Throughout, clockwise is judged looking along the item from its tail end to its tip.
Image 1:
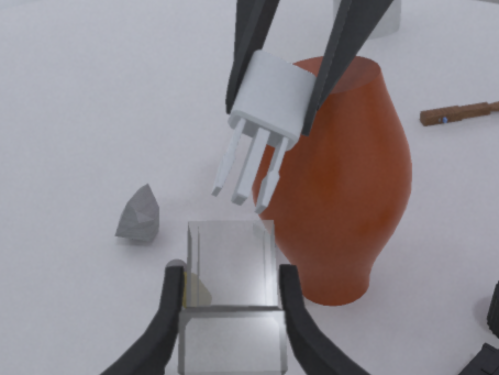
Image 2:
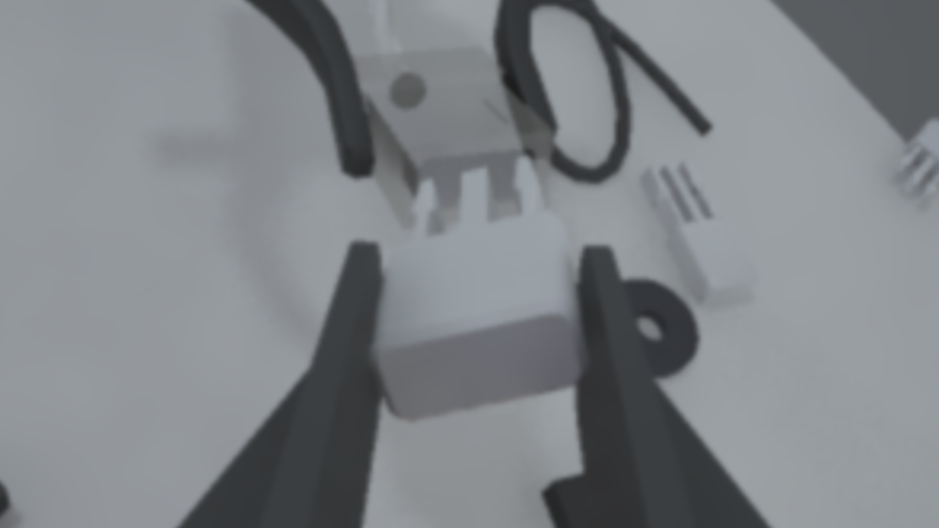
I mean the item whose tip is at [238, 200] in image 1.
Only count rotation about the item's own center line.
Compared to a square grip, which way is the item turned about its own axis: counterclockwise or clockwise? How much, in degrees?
counterclockwise, 15°
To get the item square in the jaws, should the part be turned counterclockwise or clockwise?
clockwise
